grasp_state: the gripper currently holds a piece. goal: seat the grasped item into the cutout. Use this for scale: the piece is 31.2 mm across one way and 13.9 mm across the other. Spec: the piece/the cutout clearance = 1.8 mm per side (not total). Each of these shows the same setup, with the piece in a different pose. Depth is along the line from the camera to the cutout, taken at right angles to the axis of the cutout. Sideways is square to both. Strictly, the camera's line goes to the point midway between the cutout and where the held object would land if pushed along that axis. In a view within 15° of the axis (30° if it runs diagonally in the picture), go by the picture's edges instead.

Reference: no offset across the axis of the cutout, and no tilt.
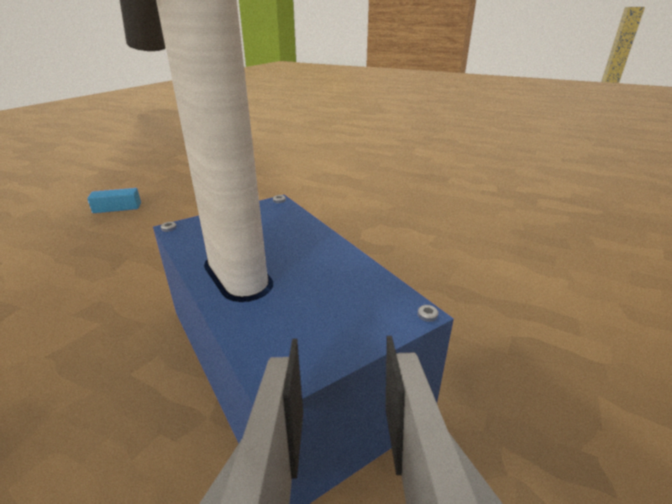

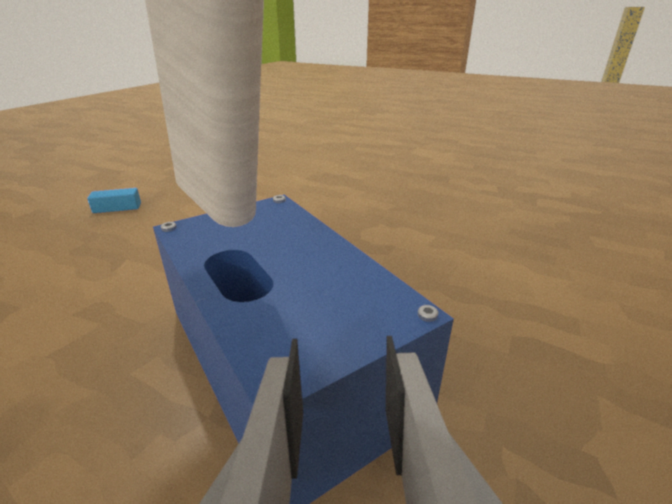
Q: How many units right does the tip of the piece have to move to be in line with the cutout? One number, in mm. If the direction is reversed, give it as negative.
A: 3
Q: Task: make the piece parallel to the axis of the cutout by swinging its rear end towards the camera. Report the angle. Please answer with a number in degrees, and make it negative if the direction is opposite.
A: -22
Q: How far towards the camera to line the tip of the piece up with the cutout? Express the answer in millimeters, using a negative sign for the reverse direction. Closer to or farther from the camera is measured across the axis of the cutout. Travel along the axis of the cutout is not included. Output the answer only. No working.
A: 2
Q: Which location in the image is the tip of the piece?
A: (215, 193)
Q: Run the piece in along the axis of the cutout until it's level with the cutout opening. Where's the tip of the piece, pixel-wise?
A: (228, 272)
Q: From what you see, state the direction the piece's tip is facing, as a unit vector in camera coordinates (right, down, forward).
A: [-0.19, 0.62, 0.76]

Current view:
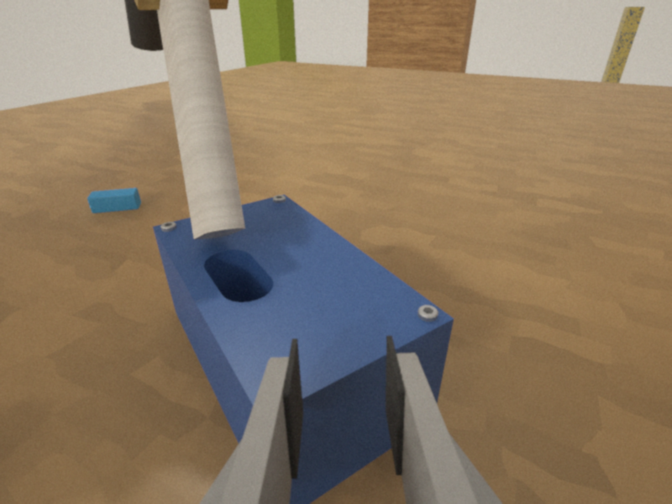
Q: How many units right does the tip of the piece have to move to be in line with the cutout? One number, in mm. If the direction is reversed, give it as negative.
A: 4
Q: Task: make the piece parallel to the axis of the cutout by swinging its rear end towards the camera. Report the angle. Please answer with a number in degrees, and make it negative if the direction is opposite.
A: 32
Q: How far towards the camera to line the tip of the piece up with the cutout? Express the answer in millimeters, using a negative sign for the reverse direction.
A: 14
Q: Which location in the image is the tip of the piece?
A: (218, 234)
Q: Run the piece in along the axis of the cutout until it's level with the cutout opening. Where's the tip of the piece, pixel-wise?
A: (222, 254)
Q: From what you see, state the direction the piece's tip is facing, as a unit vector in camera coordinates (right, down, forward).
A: [0.16, 0.99, 0.00]

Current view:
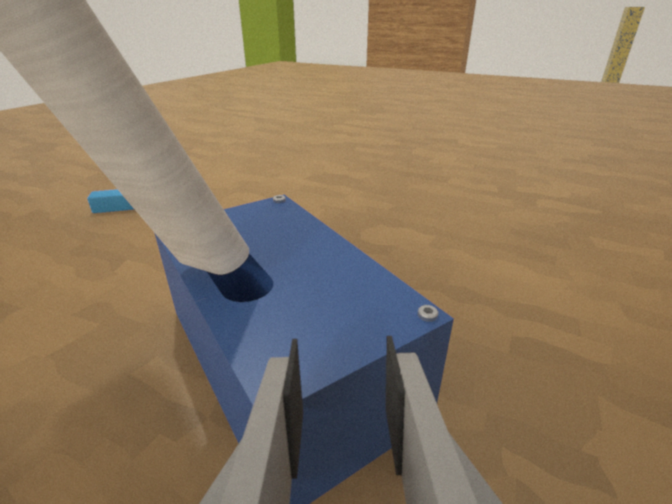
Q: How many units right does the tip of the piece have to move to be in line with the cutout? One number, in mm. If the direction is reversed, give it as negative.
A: 7
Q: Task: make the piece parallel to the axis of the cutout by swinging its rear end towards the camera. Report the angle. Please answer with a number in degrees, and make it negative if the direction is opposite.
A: -6
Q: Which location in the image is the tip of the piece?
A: (212, 253)
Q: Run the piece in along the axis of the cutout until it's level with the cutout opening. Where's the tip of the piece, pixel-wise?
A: (216, 275)
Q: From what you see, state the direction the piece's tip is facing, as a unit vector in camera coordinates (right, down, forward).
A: [0.31, 0.69, 0.65]

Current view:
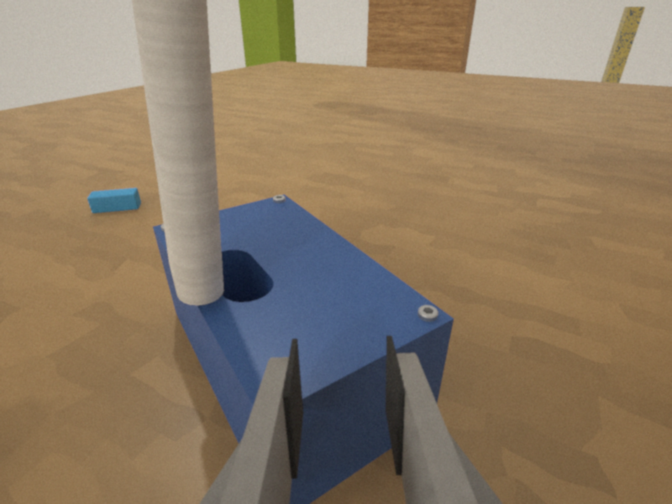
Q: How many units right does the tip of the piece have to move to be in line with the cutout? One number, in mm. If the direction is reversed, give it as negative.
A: 13
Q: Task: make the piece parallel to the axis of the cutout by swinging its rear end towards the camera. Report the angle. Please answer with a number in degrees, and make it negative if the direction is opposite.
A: -3
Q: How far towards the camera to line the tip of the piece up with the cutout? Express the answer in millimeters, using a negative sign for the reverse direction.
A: -3
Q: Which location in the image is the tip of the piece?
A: (195, 275)
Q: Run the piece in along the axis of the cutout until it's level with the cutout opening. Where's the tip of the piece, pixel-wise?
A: (198, 286)
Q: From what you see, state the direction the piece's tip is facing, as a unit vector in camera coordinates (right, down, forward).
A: [-0.11, 0.84, 0.52]

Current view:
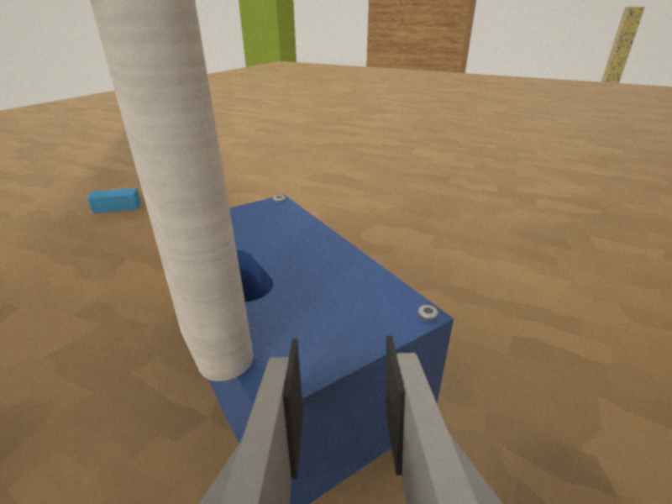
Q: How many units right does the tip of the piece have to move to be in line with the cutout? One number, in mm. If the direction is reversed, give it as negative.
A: 10
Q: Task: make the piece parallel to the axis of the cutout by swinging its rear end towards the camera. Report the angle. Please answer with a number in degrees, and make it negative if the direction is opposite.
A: 2
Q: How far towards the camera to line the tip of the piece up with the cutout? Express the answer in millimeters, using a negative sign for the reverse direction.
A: -33
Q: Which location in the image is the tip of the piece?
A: (215, 340)
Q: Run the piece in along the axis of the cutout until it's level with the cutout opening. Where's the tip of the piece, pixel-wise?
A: (215, 343)
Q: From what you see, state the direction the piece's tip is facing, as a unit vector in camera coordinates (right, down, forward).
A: [0.01, 0.87, 0.49]

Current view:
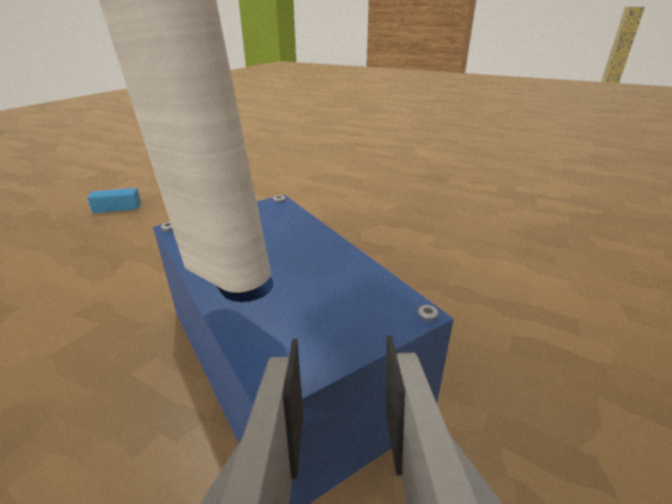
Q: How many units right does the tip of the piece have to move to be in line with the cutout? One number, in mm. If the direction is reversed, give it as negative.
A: 3
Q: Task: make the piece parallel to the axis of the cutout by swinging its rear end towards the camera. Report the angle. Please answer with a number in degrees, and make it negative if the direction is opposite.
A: 3
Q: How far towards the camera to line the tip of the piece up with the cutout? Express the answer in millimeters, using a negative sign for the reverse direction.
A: -21
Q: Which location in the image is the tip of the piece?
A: (225, 267)
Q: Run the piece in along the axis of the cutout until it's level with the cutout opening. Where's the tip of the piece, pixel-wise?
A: (233, 313)
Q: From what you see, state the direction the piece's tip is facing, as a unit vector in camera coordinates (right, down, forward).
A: [0.08, 0.87, 0.49]

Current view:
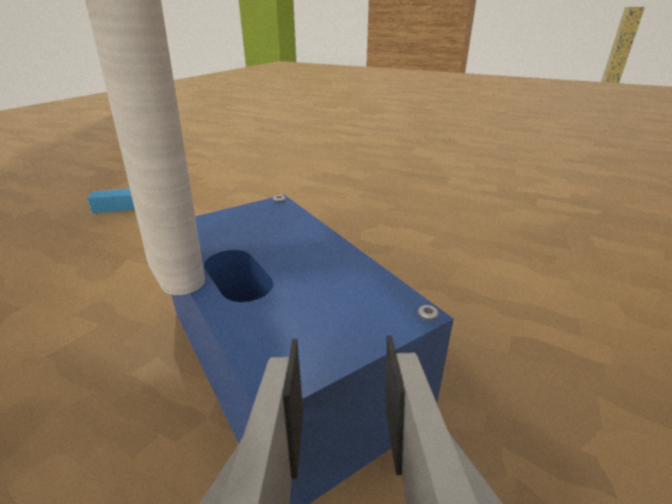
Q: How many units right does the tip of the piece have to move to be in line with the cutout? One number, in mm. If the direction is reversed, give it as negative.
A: 20
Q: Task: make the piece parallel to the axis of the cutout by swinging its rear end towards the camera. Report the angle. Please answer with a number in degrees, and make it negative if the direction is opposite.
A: 0
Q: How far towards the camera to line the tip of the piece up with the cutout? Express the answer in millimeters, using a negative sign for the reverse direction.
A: 9
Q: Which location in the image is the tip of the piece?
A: (175, 270)
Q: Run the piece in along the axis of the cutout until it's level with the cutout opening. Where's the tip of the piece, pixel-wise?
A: (176, 272)
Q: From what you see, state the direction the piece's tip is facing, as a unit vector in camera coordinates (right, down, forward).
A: [-0.04, 0.87, 0.50]
